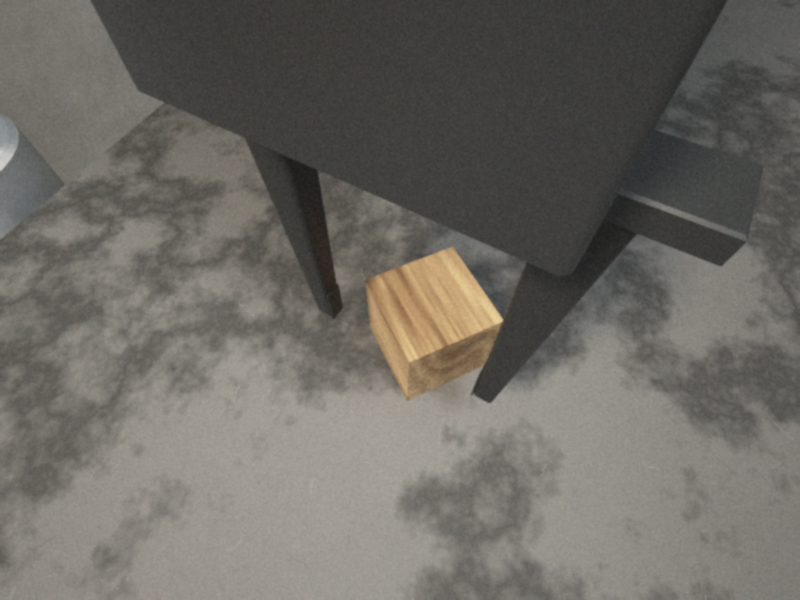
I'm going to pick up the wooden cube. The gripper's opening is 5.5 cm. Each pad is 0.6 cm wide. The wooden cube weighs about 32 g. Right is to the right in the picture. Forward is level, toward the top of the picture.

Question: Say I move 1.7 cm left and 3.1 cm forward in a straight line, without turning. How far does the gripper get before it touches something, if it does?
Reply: About 1.5 cm
